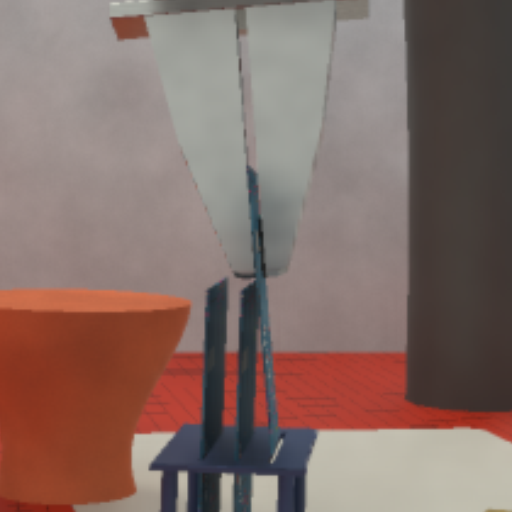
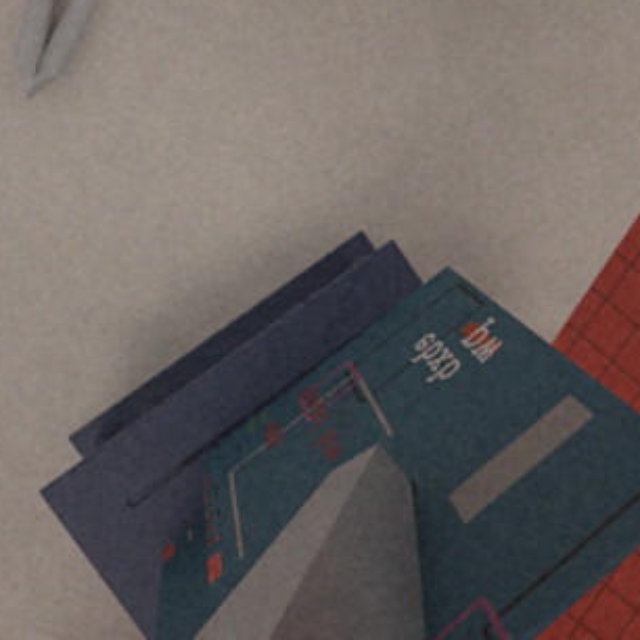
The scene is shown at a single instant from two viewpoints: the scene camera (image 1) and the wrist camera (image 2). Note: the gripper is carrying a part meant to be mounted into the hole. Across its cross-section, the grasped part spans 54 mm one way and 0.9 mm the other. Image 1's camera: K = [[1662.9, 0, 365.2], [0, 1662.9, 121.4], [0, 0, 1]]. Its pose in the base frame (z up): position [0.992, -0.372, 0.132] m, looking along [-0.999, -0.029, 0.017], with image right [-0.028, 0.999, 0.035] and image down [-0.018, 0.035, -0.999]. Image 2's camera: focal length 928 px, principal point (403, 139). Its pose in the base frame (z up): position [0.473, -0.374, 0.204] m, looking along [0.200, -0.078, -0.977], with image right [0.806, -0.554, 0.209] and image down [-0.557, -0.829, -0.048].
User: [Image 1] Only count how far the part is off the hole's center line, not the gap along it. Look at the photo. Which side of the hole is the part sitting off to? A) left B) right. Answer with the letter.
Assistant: A
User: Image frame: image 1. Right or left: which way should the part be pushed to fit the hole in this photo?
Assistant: It should be pushed to the right.
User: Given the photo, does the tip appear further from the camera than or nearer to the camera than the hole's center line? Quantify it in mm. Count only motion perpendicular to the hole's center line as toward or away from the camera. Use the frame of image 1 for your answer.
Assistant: Nearer, 14 mm
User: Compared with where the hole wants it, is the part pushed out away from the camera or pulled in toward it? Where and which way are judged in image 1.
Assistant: Pulled in
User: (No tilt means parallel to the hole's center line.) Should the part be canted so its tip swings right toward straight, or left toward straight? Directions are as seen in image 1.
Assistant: Left
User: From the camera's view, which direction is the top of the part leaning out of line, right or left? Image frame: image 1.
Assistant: Left
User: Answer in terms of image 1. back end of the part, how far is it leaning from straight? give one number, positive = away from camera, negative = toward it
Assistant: +3°
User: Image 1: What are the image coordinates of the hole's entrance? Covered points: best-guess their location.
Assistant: (277, 446)
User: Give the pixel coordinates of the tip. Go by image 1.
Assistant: (275, 444)
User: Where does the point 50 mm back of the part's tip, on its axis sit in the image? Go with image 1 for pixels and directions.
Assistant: (261, 283)
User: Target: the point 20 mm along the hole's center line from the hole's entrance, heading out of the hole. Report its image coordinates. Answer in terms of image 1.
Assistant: (279, 384)
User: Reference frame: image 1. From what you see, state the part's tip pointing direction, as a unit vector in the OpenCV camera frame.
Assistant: [0.09, 0.99, -0.07]
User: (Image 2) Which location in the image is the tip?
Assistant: (328, 361)
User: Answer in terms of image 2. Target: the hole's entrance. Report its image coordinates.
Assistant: (262, 407)
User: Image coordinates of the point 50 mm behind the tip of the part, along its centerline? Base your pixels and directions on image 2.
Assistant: (392, 489)
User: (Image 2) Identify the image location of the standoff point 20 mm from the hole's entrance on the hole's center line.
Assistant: (270, 437)
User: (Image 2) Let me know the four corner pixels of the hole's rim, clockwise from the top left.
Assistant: (129, 499), (382, 314), (387, 321), (135, 506)
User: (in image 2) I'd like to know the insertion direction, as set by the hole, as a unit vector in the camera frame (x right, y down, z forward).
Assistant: [-0.21, 0.05, 0.98]
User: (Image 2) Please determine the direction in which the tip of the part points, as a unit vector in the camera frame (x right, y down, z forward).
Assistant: [-0.24, -0.09, 0.97]
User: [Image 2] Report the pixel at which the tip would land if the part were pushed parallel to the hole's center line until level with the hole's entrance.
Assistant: (326, 358)
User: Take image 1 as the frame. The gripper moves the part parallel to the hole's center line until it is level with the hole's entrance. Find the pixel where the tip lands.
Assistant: (274, 454)
